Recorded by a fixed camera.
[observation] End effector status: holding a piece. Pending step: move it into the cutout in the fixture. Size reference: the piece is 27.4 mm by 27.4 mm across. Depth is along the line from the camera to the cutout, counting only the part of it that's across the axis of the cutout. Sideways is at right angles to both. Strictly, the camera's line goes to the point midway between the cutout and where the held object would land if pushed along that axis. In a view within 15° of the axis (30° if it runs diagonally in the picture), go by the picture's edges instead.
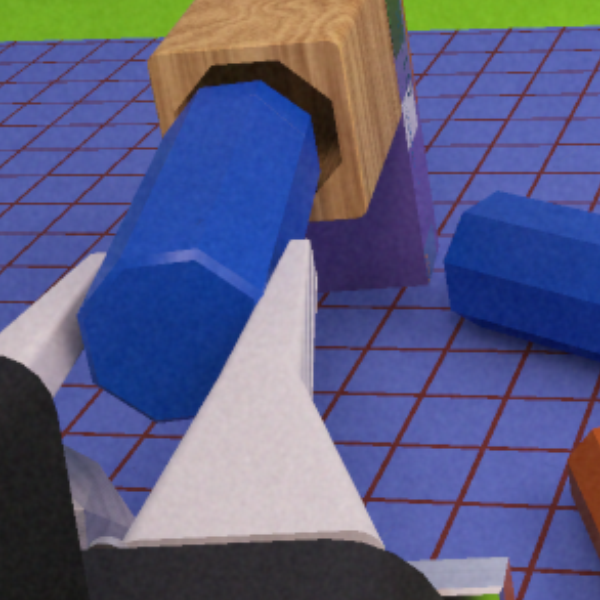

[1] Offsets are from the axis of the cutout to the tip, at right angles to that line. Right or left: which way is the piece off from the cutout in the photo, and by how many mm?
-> Left, 1.2 mm
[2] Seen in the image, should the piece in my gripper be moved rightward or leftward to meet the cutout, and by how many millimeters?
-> Rightward, 1.2 mm
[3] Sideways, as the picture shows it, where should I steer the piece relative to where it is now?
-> Further right
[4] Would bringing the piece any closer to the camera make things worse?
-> No
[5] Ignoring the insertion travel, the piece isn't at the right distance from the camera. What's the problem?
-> It's too far from the camera.
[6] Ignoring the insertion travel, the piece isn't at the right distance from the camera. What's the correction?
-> Bring it closer to the camera.
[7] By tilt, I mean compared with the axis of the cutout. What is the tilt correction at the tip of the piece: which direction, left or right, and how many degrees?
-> Right, 4°
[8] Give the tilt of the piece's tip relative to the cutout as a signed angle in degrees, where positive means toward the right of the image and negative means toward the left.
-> -4°
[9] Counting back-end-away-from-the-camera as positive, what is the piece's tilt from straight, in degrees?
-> -5 degrees
